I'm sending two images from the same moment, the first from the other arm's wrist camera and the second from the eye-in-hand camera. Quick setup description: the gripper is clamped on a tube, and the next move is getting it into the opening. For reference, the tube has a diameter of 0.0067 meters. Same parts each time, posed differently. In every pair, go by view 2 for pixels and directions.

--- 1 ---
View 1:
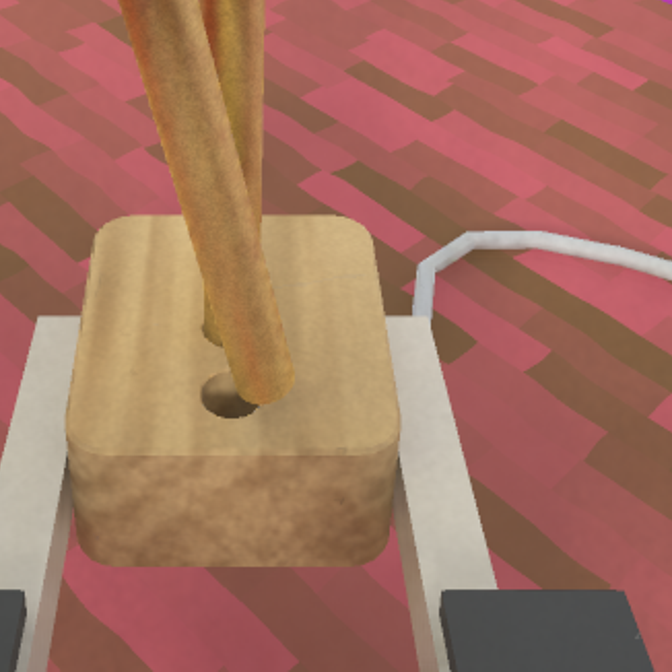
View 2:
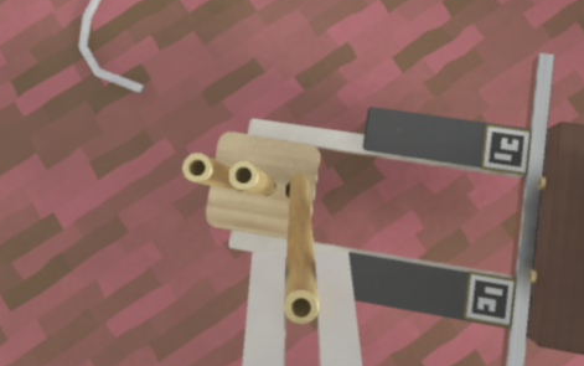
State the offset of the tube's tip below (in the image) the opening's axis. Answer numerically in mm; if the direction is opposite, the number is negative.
-3.4
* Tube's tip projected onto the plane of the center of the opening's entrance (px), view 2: (299, 181)
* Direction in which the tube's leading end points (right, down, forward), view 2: [0.00, -0.04, 1.00]

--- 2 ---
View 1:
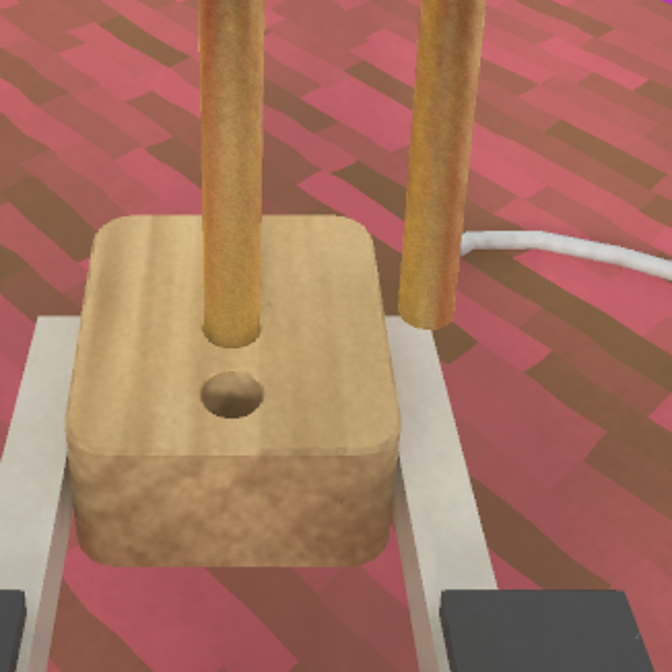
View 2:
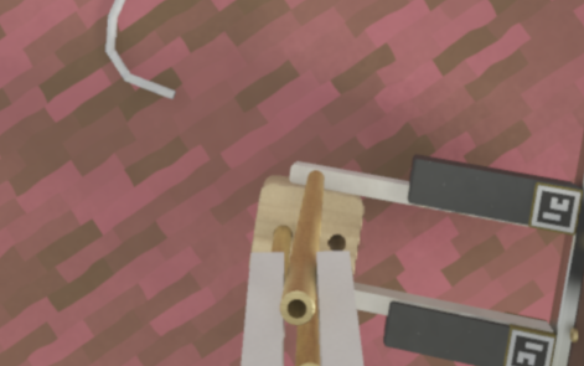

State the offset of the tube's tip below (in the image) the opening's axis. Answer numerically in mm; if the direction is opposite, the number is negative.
-25.0
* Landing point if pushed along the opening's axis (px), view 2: (315, 178)
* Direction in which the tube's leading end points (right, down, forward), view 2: [0.05, -0.05, 1.00]

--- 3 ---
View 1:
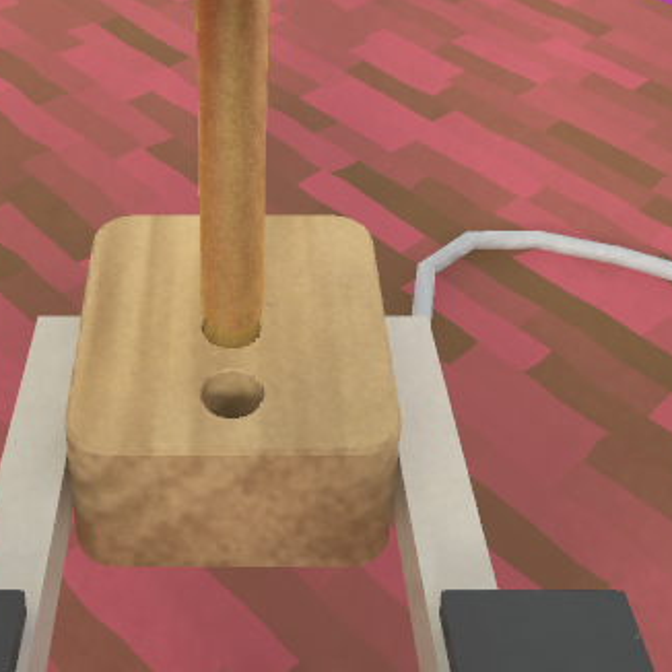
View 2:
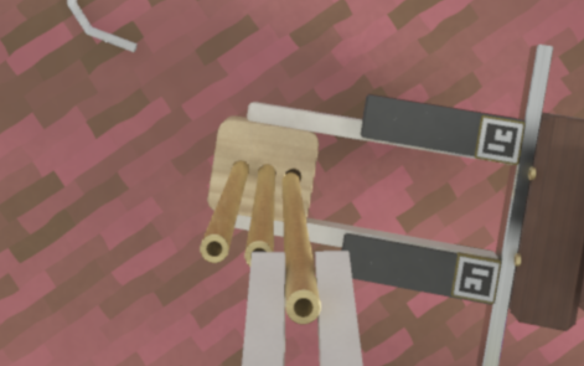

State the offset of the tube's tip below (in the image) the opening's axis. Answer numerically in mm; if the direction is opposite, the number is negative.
-0.2
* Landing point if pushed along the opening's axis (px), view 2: (290, 176)
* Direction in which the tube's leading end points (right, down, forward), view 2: [-0.03, -0.04, 1.00]

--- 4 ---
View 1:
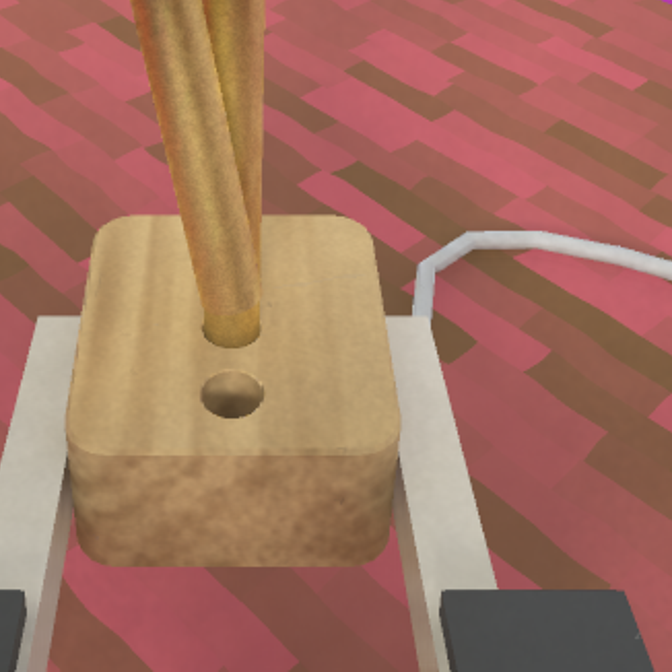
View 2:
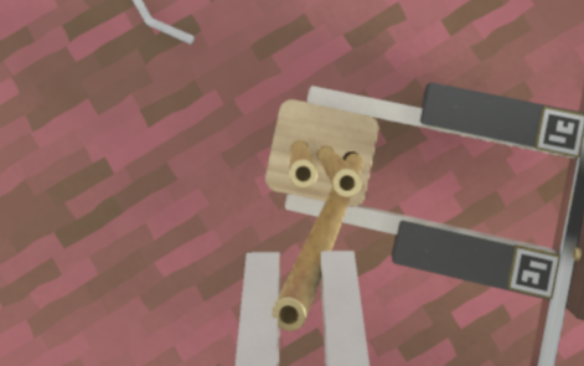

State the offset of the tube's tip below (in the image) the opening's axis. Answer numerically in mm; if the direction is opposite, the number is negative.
0.0
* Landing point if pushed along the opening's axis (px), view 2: (351, 159)
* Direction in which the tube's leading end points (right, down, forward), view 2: [0.18, -0.11, 0.98]

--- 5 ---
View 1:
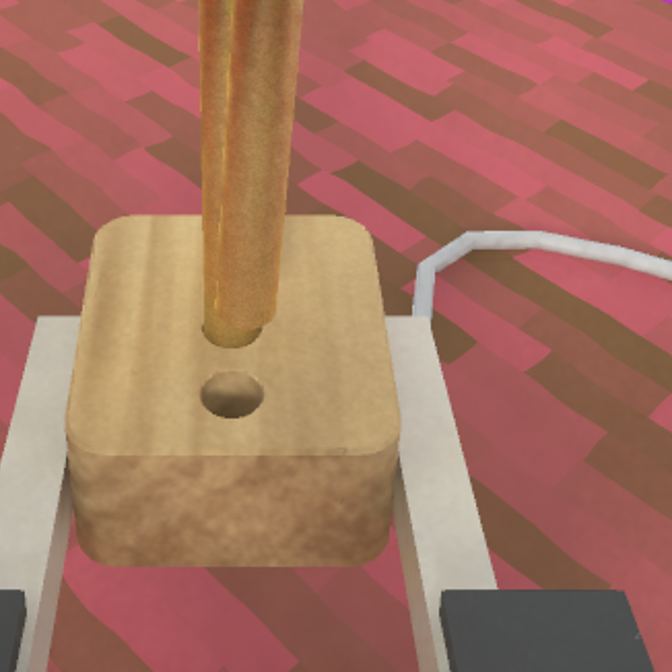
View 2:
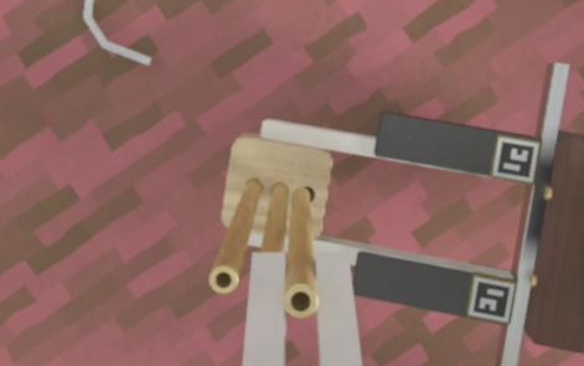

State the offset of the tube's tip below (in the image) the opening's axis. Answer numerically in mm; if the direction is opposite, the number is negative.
-1.9
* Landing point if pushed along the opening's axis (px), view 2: (300, 190)
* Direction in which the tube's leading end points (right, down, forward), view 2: [0.01, 0.01, 1.00]
